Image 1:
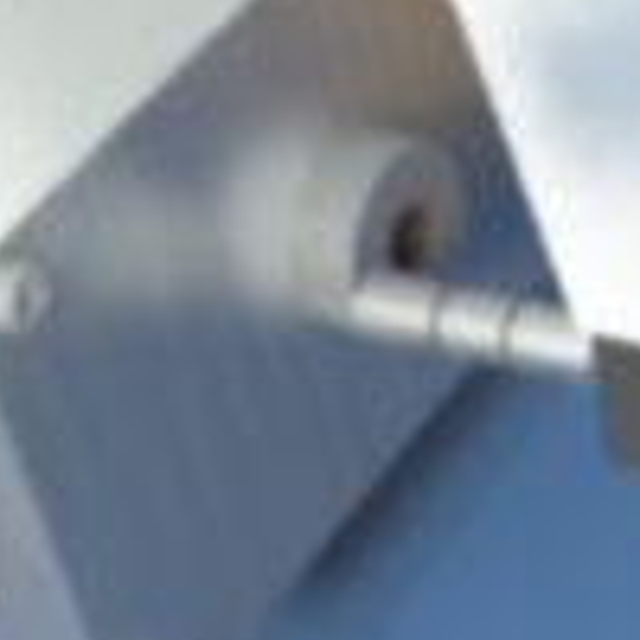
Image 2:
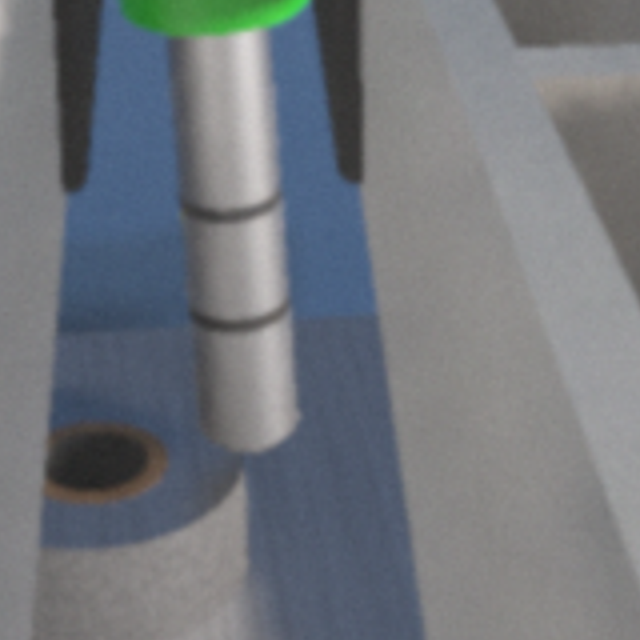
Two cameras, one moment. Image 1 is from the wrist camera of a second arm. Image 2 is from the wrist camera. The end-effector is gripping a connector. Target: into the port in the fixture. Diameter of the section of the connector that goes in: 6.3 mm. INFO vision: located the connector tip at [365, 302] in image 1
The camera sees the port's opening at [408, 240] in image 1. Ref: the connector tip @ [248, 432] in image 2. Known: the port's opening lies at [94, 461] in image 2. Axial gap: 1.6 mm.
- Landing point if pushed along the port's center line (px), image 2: [249, 455]

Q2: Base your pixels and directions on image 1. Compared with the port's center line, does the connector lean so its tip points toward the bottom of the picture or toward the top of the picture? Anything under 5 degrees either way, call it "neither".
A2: neither

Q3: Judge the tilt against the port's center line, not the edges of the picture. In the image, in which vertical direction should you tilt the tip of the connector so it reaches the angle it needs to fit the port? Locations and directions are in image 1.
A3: Up
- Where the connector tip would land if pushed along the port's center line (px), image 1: [351, 298]

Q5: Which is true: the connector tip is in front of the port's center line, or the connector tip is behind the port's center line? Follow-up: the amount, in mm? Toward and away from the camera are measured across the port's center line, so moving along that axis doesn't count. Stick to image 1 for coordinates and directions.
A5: In front, 7.3 mm

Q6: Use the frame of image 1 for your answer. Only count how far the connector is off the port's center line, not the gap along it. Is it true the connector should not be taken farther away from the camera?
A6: No
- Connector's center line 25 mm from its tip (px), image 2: [220, 73]
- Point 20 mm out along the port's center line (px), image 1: [585, 284]
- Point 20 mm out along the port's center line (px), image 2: [80, 173]

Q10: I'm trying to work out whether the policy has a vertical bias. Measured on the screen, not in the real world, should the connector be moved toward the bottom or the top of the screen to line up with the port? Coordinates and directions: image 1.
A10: Top

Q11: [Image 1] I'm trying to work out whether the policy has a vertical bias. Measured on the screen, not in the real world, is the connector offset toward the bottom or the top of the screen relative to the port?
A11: Bottom
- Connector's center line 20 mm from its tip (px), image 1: [549, 339]
